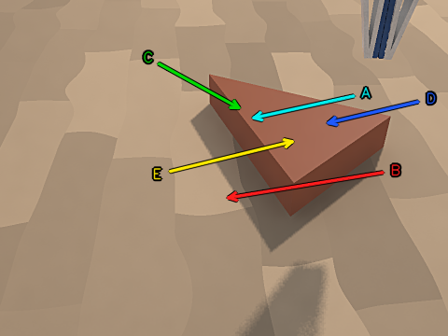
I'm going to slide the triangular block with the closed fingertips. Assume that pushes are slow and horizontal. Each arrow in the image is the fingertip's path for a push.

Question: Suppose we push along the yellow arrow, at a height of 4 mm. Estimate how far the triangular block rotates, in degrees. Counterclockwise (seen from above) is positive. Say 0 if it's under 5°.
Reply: 0

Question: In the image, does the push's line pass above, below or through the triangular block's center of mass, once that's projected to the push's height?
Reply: Through it

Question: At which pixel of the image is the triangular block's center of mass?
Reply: [292, 134]

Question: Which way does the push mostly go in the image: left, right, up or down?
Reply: right

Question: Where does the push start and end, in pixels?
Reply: From [170, 171] to [292, 141]
